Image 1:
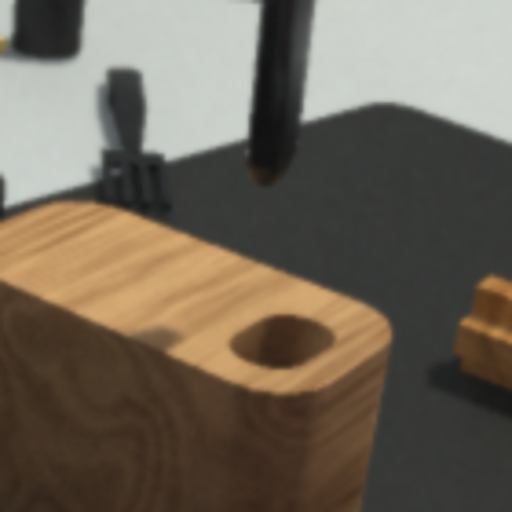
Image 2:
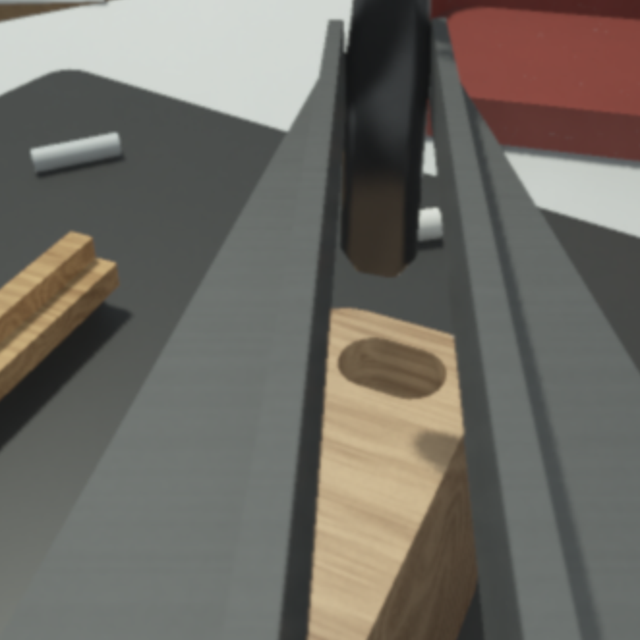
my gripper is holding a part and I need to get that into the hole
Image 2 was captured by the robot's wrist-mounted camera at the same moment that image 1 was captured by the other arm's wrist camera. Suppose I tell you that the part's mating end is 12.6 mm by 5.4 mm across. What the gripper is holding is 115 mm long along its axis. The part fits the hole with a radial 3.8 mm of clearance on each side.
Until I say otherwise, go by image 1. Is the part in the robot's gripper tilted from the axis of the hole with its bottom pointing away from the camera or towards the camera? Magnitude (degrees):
away, 3 deg

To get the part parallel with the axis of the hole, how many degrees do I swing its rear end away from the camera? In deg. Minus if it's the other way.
3

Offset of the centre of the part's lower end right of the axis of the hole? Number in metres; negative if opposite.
-0.006

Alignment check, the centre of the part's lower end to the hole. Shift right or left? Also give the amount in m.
right, 0.006 m

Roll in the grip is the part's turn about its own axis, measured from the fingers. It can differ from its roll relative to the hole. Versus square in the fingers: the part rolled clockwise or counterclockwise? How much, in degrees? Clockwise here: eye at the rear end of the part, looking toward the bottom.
clockwise, 12 deg

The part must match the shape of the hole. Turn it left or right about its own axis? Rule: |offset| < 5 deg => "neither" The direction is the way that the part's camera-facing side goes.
left

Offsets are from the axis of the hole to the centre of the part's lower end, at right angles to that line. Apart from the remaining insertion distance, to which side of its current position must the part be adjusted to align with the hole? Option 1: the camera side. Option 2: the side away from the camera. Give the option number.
1

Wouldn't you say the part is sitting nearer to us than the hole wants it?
No
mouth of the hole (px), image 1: [282, 340]
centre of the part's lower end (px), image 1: [269, 177]
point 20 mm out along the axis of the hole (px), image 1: [300, 224]
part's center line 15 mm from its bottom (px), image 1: [279, 84]
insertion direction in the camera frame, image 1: [-0.09, 0.91, 0.40]
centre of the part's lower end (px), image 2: [377, 269]
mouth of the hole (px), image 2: [391, 367]
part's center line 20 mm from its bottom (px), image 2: [382, 164]
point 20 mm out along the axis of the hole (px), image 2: [390, 276]
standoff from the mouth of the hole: 0.026 m
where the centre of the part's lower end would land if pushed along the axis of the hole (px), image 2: [379, 390]
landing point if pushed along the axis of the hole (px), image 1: [248, 327]

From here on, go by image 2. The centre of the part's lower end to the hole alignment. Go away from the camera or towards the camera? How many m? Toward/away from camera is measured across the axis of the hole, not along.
away, 0.006 m

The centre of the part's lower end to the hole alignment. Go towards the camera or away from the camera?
away
